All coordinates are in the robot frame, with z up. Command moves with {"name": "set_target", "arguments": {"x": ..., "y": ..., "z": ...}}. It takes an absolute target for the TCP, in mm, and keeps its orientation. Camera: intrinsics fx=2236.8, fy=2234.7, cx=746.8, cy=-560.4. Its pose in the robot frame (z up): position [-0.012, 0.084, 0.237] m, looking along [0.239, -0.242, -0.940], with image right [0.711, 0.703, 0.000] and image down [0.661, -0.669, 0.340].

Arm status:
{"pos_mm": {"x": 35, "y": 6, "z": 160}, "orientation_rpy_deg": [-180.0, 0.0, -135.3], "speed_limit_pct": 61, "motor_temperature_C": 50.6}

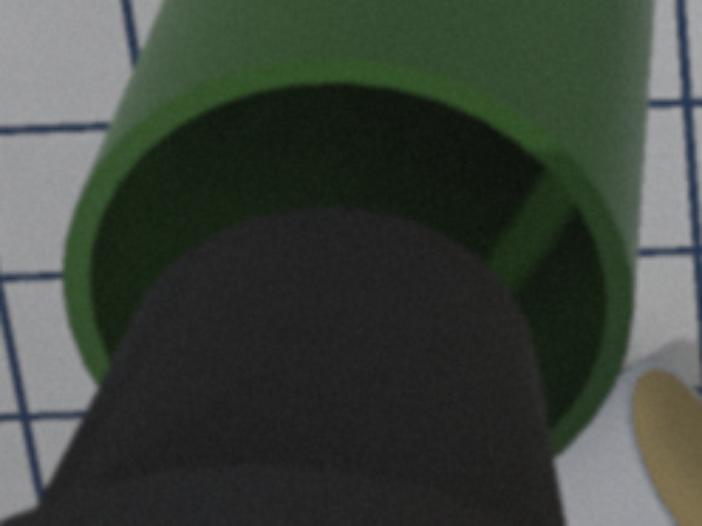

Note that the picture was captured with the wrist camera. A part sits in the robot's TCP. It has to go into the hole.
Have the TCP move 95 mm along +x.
{"name": "set_target", "arguments": {"x": 130, "y": 6, "z": 160}}
